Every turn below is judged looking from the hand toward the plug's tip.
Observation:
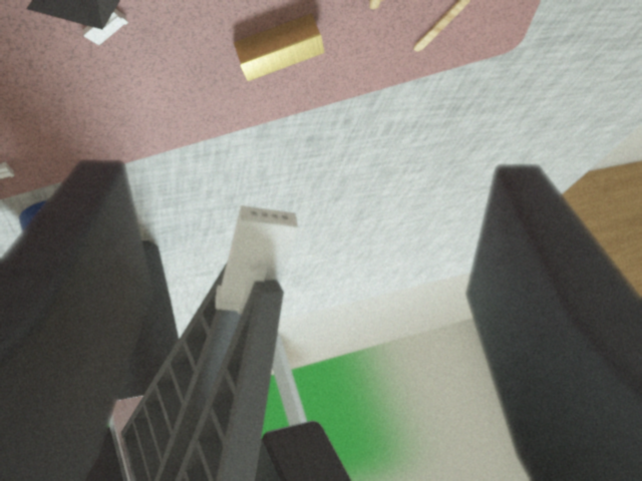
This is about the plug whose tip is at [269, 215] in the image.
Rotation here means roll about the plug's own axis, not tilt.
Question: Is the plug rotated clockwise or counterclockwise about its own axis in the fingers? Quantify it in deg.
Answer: counterclockwise, 19°

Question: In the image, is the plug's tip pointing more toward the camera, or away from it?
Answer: toward
